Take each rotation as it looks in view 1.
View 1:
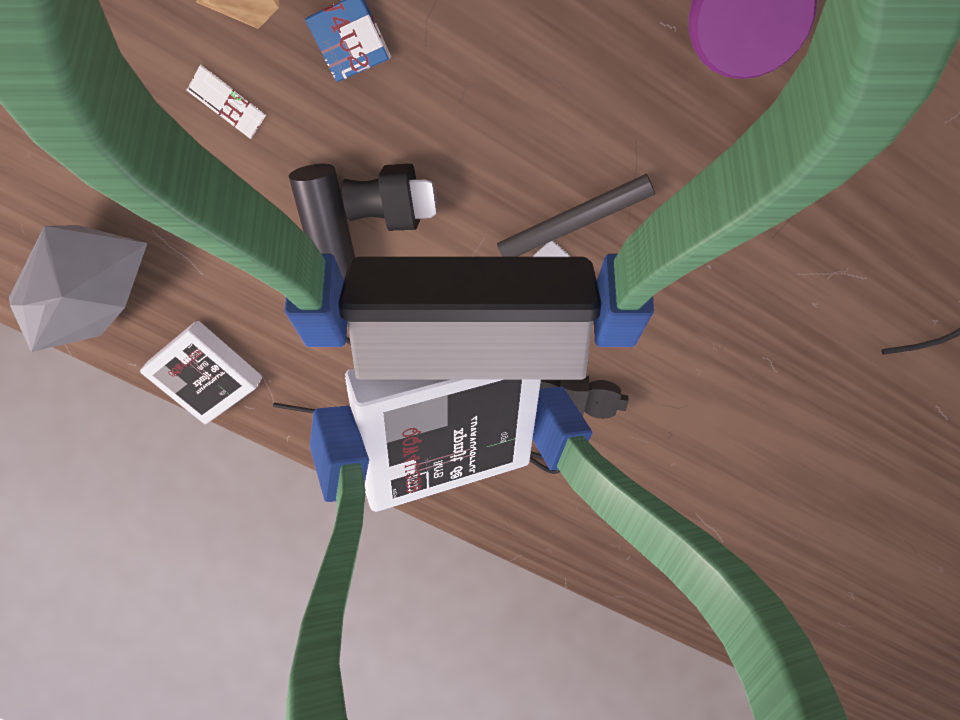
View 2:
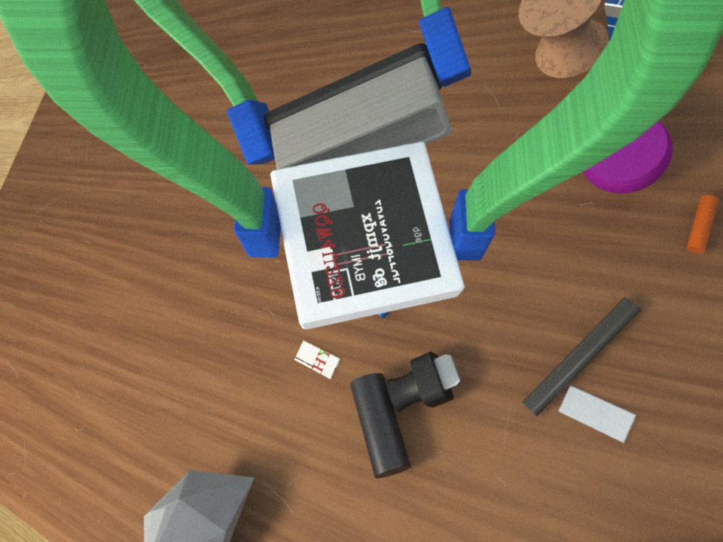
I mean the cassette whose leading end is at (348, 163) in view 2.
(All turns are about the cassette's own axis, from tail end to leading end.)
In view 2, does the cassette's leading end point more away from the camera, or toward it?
Away
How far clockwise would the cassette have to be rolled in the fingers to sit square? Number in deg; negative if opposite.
2
